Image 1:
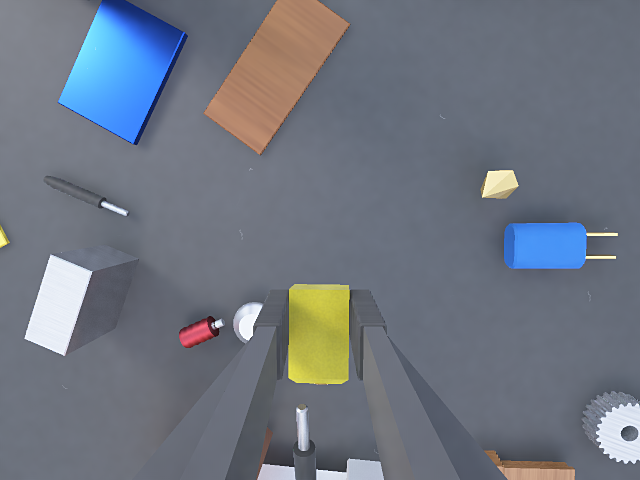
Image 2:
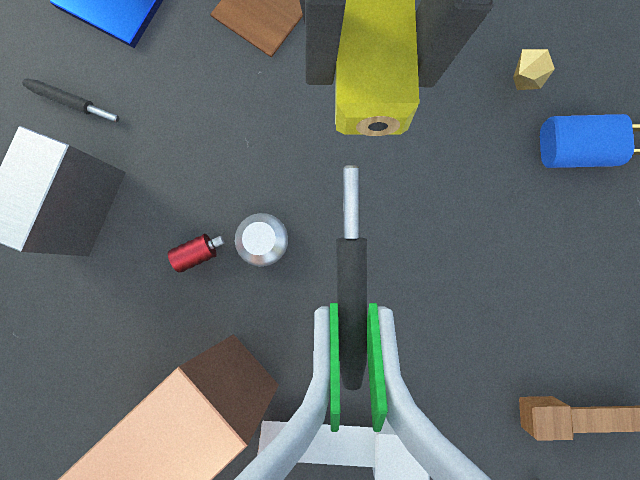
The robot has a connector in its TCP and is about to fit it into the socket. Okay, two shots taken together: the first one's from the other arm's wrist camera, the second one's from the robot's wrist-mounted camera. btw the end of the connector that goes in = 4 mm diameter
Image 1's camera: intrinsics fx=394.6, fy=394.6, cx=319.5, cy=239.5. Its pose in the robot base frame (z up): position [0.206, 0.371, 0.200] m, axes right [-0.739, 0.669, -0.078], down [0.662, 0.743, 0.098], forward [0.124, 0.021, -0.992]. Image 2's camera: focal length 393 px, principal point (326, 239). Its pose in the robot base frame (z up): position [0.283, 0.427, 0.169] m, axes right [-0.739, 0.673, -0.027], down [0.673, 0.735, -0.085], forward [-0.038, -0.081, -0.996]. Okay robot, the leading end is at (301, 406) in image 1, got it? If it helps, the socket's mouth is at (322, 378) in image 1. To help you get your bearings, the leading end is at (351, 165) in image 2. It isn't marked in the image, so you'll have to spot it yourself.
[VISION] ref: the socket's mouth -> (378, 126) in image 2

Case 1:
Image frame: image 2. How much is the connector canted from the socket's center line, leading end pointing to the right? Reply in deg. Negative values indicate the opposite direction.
1

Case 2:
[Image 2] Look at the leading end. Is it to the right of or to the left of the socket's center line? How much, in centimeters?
0.66 cm left

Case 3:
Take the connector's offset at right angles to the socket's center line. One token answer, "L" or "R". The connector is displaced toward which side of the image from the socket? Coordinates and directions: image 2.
L

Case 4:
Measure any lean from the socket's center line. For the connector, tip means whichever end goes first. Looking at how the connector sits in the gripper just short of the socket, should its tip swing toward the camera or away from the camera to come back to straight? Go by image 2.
Its tip should swing 21° away from the camera.

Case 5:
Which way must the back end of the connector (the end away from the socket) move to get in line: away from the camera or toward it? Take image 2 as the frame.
Toward it

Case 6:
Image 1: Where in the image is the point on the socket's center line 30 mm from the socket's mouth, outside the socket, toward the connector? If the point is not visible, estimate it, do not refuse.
(321, 469)

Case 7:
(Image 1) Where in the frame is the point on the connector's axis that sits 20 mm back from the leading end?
(304, 451)

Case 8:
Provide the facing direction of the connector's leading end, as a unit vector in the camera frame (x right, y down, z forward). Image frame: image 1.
[-0.03, -0.93, -0.36]

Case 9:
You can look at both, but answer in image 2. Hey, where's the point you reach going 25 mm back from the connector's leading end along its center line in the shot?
(351, 267)

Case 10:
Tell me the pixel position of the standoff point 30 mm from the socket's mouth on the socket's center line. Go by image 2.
(381, 249)

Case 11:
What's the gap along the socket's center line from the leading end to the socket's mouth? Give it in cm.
0.98 cm

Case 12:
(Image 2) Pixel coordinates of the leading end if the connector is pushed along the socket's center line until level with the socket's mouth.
(350, 127)

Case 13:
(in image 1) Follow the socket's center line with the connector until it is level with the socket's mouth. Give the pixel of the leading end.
(302, 377)
